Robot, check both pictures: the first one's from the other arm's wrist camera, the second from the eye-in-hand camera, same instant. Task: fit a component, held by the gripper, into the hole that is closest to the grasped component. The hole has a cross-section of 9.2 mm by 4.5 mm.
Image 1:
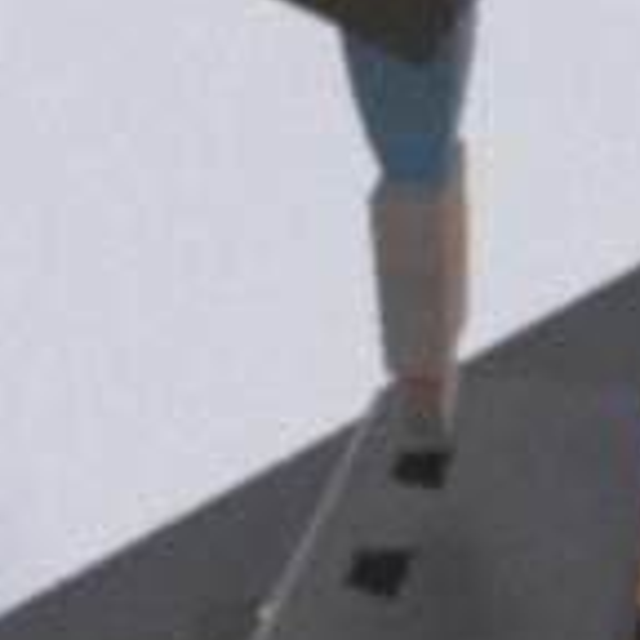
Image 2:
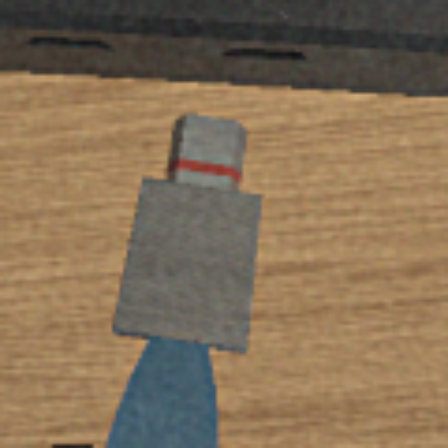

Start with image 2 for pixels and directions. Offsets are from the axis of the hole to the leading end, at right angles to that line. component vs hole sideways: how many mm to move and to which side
5 mm, right

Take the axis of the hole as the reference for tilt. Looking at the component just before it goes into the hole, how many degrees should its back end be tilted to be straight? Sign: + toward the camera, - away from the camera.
-4°

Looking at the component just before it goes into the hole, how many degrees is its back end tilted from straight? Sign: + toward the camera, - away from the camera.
+4°

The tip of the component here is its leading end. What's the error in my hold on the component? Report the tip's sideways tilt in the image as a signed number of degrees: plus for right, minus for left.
5°

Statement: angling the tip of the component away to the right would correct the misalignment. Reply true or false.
false

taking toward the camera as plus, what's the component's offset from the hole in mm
-1 mm

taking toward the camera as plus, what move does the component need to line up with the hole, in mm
+1 mm
